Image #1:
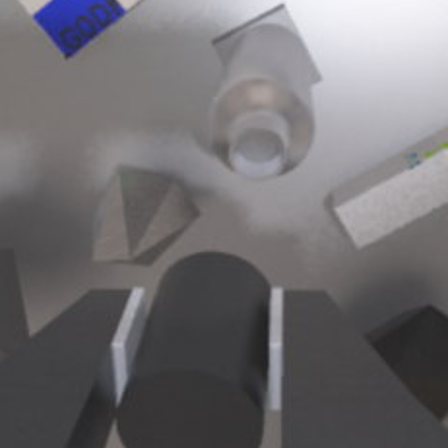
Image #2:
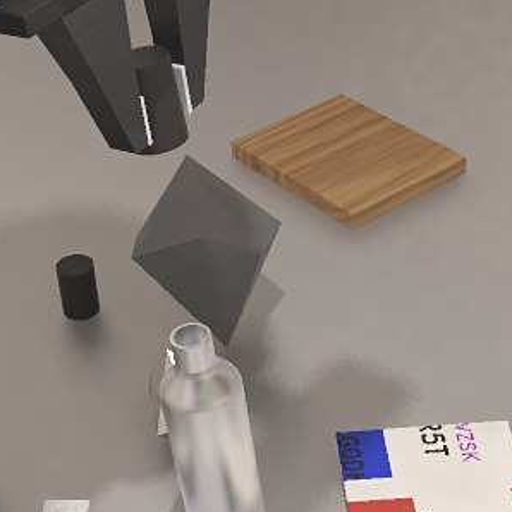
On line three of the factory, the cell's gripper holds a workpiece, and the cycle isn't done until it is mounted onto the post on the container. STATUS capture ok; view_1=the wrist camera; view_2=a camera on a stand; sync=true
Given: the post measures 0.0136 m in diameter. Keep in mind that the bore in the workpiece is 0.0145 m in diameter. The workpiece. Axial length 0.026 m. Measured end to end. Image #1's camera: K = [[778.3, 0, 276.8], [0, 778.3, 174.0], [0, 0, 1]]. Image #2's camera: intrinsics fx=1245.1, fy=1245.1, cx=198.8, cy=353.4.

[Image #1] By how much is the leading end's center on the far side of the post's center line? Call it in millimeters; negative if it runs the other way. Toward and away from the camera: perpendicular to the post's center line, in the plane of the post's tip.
0.7
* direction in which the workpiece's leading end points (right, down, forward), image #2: [0.22, 0.82, 0.53]
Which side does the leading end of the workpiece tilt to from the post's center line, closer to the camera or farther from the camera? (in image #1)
closer
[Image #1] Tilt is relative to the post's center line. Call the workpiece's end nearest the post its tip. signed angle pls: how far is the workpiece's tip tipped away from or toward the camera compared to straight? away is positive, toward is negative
-6°
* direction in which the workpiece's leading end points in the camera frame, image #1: [0.05, -0.43, 0.90]
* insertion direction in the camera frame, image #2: [0.15, 0.77, 0.61]
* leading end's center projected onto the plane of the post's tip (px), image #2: (196, 328)
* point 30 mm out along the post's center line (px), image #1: (252, 203)
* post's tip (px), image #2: (190, 335)
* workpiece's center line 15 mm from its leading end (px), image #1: (201, 367)
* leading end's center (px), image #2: (159, 142)
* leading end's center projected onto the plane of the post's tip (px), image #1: (241, 155)
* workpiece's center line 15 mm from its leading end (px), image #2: (147, 93)
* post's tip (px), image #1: (257, 154)
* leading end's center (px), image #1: (215, 301)
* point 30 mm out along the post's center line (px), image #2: (174, 258)
